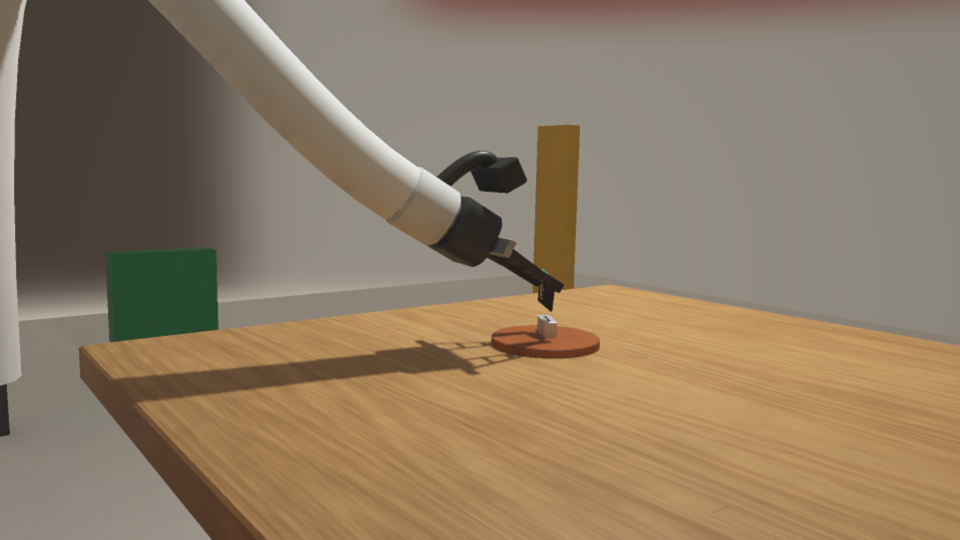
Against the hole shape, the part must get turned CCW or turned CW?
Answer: CW
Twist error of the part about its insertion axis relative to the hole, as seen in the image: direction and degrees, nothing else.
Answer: counterclockwise 21°
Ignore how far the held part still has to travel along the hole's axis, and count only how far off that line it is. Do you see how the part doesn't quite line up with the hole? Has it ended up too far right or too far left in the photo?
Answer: It's ended up too far left.
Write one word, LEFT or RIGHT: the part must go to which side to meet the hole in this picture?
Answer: RIGHT
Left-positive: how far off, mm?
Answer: 2.5 mm
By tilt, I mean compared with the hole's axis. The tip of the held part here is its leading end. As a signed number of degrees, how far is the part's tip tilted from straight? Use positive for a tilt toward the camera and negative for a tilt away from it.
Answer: -15°
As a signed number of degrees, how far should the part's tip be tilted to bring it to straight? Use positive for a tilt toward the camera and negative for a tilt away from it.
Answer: +15°
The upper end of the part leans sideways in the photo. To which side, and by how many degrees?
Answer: Right, 4°
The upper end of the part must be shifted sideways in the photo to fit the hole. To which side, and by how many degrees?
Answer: Left, 4°
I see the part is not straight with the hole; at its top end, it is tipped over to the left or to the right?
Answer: It is tipped to the right.
